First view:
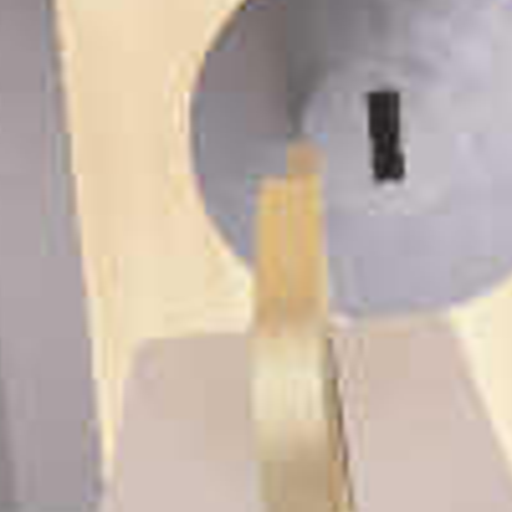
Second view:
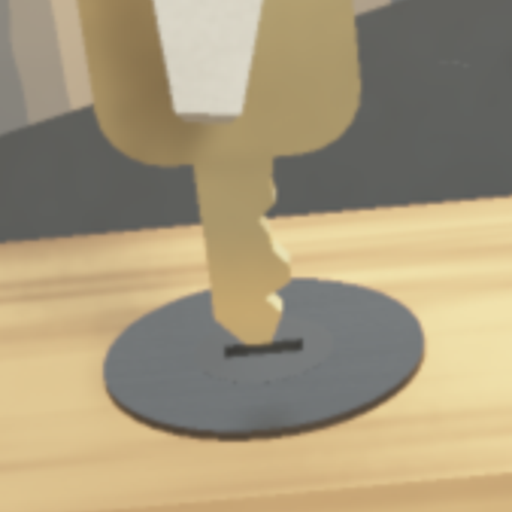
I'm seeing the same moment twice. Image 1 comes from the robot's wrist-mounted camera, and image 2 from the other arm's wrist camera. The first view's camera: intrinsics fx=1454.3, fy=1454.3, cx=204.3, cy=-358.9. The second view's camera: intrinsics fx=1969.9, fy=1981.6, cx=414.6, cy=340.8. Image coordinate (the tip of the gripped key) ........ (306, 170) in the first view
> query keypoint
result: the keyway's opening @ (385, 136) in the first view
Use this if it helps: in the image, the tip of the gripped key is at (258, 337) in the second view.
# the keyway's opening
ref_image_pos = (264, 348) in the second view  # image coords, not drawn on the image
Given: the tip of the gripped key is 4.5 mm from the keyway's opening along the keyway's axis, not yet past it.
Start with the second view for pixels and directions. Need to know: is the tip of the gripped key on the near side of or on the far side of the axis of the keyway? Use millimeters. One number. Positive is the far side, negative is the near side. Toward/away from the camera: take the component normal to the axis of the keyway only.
-6

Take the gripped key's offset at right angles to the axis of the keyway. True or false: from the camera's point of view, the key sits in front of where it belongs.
True

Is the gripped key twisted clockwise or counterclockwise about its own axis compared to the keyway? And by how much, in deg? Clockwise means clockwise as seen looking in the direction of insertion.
0.4° counterclockwise

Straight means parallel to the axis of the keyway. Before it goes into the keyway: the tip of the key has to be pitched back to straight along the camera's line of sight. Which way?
Toward the lens

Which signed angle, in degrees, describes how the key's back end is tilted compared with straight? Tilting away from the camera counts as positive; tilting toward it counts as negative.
-3.8°
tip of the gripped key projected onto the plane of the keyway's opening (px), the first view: (302, 143)
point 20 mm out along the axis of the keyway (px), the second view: (240, 151)
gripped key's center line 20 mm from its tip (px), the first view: (305, 327)

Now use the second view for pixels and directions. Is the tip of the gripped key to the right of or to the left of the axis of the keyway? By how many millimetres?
0 mm
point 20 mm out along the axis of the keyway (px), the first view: (423, 277)
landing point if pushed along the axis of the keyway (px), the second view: (263, 381)
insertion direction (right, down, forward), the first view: [0.00, -0.11, 0.99]
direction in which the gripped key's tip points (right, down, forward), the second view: [0.07, 0.85, 0.52]
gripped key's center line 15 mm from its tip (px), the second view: (240, 188)
